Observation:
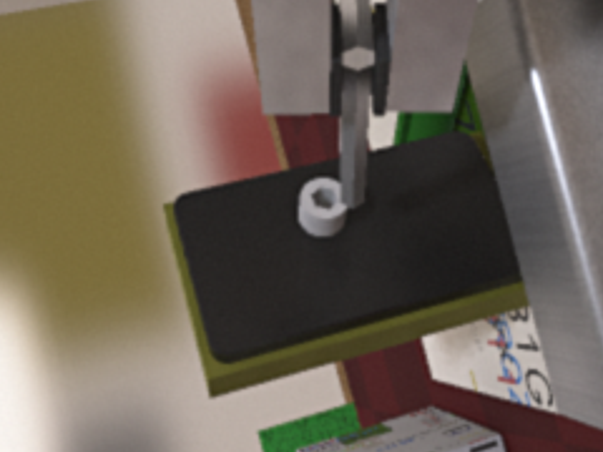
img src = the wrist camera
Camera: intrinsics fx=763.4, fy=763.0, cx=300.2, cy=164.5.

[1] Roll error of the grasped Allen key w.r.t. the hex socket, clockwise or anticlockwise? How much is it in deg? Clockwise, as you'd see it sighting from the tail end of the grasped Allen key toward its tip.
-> Hard to tell from this view: somewhere between 22 deg clockwise and 6 deg anticlockwise. I'd look again from closer, or from another side.

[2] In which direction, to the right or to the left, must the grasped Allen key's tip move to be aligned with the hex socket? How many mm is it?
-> Left, 7 mm

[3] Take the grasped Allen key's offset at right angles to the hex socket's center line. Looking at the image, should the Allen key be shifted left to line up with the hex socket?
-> Yes

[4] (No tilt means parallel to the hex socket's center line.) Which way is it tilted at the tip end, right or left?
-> right

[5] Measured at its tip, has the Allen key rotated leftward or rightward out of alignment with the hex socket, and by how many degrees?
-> Rightward, 5°

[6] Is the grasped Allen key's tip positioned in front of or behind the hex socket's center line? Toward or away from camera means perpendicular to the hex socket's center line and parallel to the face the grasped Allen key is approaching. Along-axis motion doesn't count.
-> In front

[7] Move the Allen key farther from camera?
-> Yes

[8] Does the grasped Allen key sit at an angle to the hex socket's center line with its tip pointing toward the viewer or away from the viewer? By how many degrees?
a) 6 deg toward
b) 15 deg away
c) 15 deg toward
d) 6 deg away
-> d
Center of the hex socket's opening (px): (324,198)
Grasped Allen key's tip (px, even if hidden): (351,197)
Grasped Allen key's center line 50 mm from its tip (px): (356,74)
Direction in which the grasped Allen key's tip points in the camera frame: [0.04, 0.51, 0.86]
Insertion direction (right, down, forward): [-0.06, 0.59, 0.81]
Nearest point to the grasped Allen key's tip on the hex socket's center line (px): (327,180)
